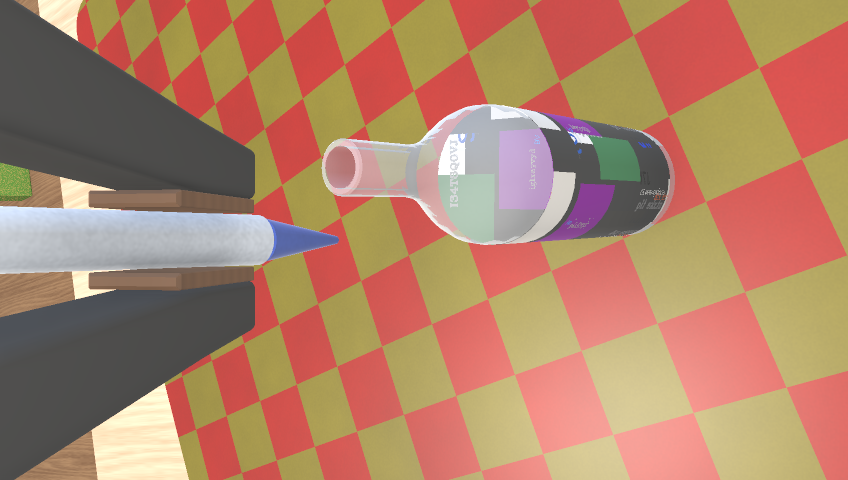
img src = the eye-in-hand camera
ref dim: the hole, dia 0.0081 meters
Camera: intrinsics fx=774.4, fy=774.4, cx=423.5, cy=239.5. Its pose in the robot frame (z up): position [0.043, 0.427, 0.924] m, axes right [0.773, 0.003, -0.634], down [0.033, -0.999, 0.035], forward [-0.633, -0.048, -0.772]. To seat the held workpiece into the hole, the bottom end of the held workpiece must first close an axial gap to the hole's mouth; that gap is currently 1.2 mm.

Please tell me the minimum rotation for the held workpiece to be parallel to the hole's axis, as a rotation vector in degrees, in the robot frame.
[2, -3, 0]
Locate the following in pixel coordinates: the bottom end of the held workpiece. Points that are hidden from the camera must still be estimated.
[335, 239]
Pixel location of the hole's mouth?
[340, 167]
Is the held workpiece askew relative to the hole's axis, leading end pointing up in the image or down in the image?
Down
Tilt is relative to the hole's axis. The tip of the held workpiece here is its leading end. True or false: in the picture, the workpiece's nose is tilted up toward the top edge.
False
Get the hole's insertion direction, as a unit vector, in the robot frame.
[0.00, 0.00, -1.00]
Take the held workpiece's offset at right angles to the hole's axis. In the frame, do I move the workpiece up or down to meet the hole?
up
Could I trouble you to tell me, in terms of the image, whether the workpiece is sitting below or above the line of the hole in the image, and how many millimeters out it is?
Below, 14 mm
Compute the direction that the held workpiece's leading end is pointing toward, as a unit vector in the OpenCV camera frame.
[0.59, 0.00, 0.81]
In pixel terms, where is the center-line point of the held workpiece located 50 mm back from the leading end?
[81, 239]
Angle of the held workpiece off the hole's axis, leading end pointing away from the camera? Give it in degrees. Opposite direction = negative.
3
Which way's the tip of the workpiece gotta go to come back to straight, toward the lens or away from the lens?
Toward
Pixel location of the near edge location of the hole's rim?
[355, 166]
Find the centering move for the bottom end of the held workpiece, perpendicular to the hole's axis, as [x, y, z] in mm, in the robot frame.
[-0.1, 13.5, 0.0]
